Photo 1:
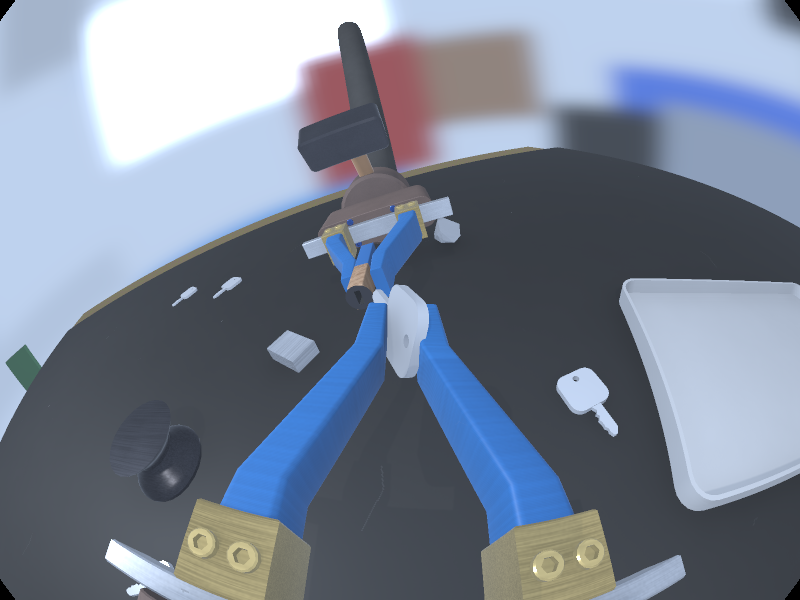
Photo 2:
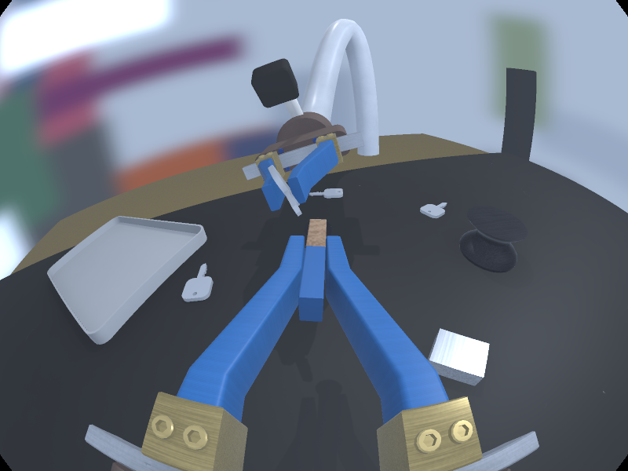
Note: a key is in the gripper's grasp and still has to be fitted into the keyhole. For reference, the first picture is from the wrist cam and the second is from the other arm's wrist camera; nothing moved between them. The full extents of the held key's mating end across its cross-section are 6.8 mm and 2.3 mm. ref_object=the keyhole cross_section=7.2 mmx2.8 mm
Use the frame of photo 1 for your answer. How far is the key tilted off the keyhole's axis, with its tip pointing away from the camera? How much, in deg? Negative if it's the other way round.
16

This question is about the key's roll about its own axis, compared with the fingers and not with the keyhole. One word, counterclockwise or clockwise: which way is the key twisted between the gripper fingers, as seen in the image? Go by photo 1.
clockwise

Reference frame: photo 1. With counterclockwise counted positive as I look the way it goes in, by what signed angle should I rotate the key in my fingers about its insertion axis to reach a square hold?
10°

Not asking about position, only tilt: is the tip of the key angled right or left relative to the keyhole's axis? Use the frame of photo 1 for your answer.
Left

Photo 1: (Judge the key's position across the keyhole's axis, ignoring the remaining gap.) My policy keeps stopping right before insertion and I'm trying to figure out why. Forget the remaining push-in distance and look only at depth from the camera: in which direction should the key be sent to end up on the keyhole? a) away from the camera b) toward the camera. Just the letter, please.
a

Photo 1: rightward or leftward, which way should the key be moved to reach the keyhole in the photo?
leftward

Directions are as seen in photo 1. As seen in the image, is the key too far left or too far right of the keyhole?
Too far right

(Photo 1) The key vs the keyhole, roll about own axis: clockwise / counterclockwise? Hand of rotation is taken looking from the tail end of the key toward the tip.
Clockwise

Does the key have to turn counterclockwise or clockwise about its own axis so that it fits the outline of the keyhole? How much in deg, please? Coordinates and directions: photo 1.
30° counterclockwise

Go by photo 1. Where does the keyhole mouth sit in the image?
(359, 297)

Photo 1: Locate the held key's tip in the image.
(375, 295)

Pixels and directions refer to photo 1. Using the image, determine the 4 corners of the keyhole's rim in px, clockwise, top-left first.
(353, 291), (359, 290), (365, 303), (359, 304)

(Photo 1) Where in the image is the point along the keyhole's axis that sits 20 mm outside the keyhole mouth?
(352, 325)

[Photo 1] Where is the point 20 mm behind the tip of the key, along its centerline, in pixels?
(390, 314)

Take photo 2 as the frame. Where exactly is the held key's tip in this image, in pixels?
(299, 213)

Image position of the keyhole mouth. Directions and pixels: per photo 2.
(318, 229)

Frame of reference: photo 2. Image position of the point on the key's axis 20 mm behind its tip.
(288, 195)

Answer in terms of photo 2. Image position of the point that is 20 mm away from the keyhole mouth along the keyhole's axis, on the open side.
(319, 209)

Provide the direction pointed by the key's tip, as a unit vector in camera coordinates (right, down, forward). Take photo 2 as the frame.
[0.33, 0.59, -0.74]

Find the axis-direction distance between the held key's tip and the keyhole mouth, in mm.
8

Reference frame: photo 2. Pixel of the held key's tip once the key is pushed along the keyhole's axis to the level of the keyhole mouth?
(297, 222)

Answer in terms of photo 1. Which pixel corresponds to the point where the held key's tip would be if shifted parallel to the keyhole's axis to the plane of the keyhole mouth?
(377, 285)

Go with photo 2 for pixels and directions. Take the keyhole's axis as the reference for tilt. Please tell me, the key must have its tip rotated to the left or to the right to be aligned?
To the left.

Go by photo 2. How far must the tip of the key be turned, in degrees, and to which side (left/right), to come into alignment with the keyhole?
24 degrees, left
